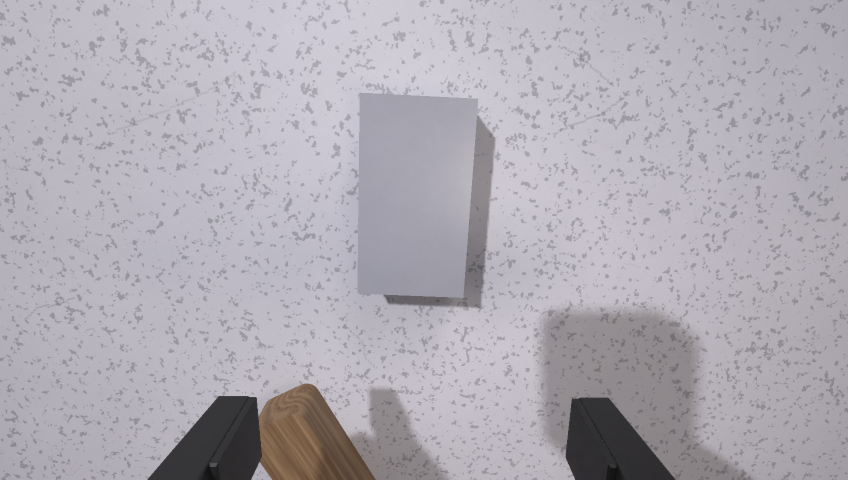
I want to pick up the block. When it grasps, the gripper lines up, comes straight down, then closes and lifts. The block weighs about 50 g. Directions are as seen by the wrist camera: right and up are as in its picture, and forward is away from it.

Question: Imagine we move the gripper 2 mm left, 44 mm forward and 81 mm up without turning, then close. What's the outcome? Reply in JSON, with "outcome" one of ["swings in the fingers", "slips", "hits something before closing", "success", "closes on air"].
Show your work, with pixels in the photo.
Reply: Open fingertips: [303, 110] and [517, 113]
Their height above the table: 14 mm
Way in: clear.
The fingers overlap it by 12 mm from their tips.
Width at the pads: 33 mm
Once gripped, the pads press on it head-on.
Weight: about 50 g
Center of mass: [414, 194], 27 mm horizontally from the middle of where it's gripped
The pads can hold that.
Answer: {"outcome": "success"}

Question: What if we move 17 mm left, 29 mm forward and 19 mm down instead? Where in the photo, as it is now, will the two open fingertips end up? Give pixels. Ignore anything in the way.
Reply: [236, 452] and [474, 453]

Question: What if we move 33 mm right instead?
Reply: [412, 424] and [718, 425]

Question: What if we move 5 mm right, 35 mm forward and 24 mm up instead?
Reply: [321, 296] and [547, 298]

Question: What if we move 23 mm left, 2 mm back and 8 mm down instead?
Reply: [150, 465] and [465, 466]

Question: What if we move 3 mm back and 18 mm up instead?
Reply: [254, 346] and [573, 348]

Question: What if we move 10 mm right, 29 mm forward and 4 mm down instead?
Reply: [332, 399] and [570, 400]
